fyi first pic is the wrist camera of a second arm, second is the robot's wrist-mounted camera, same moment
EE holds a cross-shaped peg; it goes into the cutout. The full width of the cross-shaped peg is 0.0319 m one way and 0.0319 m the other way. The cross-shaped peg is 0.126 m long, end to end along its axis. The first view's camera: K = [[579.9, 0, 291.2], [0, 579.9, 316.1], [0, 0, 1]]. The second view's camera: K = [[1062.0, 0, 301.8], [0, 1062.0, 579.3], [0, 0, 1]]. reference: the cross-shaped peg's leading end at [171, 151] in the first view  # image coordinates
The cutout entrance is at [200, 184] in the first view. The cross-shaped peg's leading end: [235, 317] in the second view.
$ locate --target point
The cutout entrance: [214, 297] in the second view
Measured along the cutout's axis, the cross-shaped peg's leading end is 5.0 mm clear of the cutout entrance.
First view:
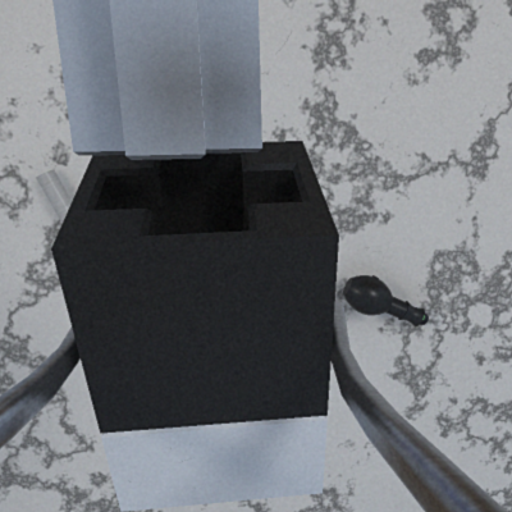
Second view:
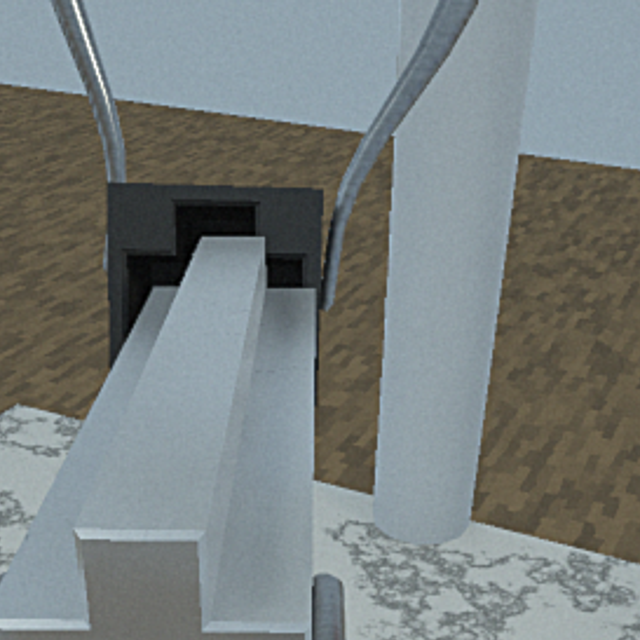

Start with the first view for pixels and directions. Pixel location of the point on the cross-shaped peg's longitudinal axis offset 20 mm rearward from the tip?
[162, 29]
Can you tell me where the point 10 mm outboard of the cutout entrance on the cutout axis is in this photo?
[195, 129]
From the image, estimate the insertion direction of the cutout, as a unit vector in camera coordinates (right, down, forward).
[-0.01, 0.81, 0.59]
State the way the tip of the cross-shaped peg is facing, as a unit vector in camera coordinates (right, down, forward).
[0.01, 0.94, 0.35]
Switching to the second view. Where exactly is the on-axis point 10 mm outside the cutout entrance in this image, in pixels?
[210, 297]
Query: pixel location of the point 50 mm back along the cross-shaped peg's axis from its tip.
[214, 404]
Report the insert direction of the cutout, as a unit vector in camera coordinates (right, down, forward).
[-0.01, -0.25, 0.97]
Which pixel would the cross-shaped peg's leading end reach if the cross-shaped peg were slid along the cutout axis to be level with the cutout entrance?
[237, 316]
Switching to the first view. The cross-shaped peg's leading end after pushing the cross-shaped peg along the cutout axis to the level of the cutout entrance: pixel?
[174, 177]
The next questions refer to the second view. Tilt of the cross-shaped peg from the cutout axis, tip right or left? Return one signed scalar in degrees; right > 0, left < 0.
1.1
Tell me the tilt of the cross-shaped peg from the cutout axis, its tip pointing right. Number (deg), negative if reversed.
1.1
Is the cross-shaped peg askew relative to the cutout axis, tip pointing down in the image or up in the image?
up
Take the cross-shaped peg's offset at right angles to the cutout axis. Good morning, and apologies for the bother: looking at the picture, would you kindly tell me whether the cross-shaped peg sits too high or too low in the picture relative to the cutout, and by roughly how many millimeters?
Too low, by 3.9 mm
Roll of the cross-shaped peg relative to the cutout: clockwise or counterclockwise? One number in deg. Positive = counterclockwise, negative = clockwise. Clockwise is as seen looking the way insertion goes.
1.1
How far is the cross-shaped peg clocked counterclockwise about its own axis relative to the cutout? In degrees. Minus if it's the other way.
1.1
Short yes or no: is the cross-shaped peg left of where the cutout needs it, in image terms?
No
